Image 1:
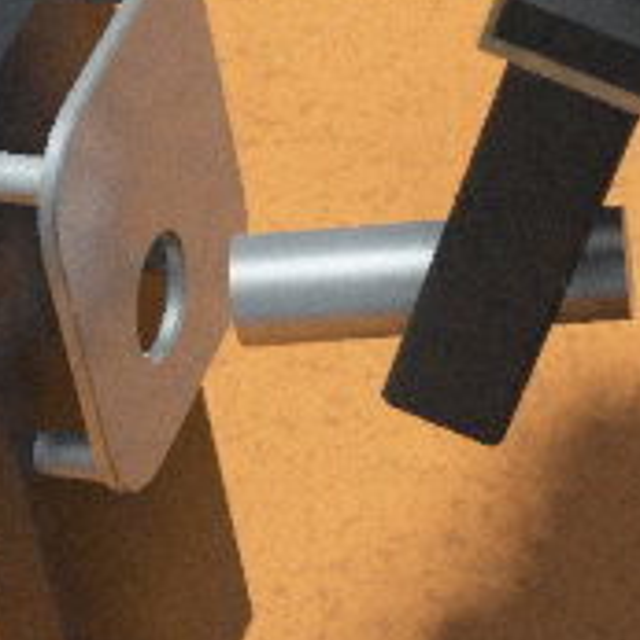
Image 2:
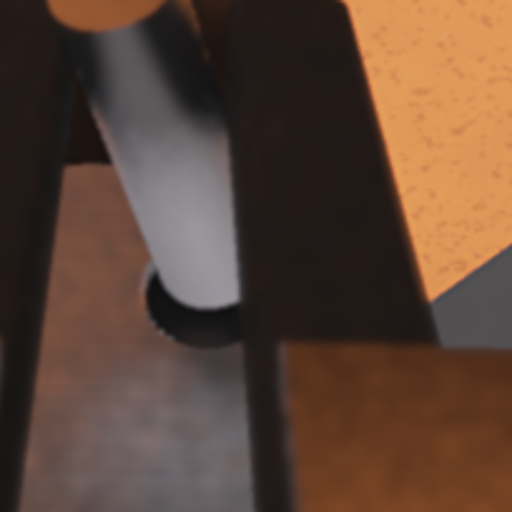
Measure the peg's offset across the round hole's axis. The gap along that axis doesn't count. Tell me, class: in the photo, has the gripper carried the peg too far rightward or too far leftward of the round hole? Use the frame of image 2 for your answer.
It has carried it too far rightward.
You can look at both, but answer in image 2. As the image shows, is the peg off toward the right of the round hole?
Yes
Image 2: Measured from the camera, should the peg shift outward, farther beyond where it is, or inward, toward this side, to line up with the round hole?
Outward
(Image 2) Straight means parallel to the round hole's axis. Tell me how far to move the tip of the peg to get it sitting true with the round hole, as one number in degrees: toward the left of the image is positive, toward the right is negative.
15°
